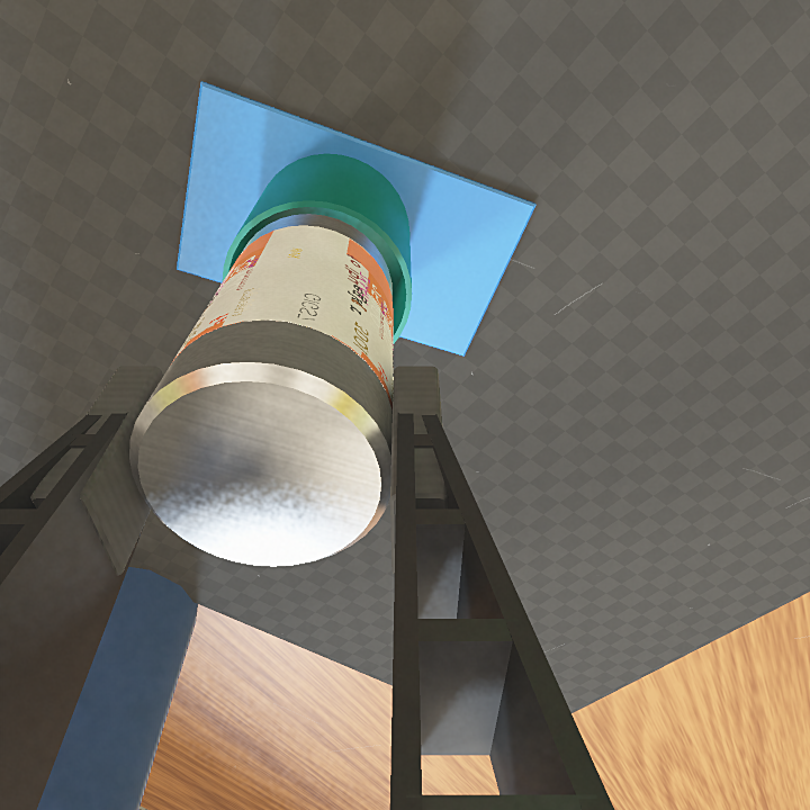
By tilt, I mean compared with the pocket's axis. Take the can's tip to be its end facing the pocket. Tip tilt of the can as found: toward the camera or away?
As found, the tip is tilted 3° away from the camera.
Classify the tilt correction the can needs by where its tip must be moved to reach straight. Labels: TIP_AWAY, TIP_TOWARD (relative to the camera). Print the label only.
TIP_TOWARD
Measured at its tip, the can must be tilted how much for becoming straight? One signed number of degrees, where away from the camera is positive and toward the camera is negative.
-3°
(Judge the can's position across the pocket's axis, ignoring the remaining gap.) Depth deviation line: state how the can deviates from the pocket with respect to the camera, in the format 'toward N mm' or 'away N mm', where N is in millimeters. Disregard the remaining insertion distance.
toward 6.2 mm
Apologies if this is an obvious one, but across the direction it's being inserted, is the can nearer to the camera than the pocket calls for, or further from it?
nearer
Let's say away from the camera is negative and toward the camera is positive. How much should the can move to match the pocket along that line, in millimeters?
-6.2 mm
